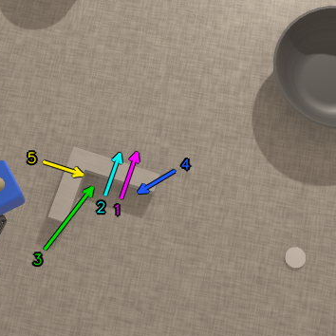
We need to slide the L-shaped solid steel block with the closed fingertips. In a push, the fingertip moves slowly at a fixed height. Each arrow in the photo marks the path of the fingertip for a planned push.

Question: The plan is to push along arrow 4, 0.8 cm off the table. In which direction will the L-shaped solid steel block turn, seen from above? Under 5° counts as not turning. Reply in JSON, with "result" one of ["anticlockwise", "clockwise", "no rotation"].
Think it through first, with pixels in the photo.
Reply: The push goes from [174, 171] to [139, 192].
In the photo, it goes mostly left.
The center of mass is at [96, 179].
The push's line passes below the center of mass.
Pushing left, below the center of mass, turns it clockwise.
Answer: {"result": "clockwise"}
